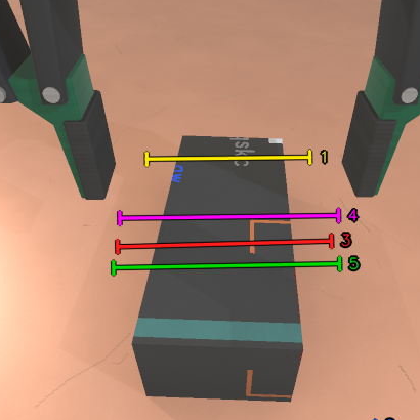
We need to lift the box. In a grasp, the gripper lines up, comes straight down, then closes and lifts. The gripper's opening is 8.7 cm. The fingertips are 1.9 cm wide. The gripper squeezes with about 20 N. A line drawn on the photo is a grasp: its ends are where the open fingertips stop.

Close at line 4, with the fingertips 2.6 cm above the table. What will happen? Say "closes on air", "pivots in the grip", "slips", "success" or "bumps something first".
success
